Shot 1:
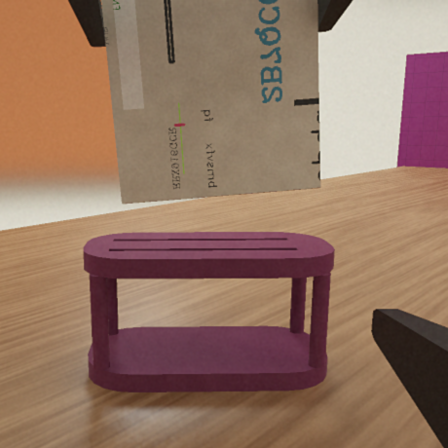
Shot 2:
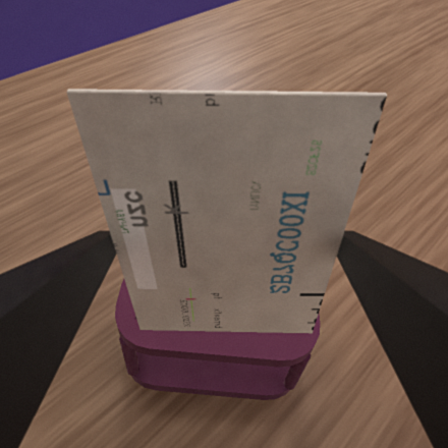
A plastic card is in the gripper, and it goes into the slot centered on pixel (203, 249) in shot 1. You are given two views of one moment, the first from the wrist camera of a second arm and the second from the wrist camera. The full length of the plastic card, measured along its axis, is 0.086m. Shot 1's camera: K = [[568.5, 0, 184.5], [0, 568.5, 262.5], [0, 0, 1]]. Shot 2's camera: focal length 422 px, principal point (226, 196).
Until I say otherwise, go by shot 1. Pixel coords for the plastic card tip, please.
(221, 195)
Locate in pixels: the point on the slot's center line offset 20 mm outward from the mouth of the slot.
(203, 181)
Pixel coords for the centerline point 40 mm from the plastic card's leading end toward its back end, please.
(212, 38)
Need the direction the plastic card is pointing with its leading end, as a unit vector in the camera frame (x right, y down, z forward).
[0.07, 0.97, 0.24]
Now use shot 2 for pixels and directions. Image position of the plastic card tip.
(226, 330)
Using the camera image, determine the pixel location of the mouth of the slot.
(212, 322)
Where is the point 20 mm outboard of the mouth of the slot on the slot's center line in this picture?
(215, 293)
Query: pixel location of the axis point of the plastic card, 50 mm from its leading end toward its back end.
(226, 228)
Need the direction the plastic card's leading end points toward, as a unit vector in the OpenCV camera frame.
[0.00, 0.70, 0.72]
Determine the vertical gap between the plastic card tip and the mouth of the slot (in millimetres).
17.3 mm
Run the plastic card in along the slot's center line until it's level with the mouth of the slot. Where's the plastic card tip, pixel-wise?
(222, 353)
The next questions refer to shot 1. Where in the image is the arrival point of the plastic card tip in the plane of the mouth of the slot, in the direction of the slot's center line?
(220, 258)
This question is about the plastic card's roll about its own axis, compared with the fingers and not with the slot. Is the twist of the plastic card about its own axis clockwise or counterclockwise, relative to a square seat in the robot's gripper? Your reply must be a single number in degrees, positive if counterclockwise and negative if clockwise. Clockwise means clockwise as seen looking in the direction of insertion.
-1
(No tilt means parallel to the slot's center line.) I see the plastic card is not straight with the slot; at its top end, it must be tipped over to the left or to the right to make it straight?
It must be tipped to the right.
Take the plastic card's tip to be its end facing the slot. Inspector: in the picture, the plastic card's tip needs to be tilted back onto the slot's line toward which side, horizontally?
Left
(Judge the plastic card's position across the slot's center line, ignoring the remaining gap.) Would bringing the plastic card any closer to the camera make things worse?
Yes
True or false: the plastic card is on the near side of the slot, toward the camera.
True
